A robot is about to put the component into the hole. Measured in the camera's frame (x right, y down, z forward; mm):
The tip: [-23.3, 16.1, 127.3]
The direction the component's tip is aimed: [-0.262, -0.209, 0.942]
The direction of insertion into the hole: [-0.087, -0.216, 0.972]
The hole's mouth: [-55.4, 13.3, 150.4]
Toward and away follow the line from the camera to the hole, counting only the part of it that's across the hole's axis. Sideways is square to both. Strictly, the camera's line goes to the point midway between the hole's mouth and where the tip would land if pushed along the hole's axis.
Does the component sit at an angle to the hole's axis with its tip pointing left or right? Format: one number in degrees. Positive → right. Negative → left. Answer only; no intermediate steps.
-9
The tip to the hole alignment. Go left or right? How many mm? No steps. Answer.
24.3 mm left
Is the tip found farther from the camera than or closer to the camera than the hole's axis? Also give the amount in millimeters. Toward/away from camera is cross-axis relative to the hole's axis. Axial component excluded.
17.8 mm closer
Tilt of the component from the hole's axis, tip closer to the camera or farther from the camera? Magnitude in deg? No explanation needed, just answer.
5 degrees farther
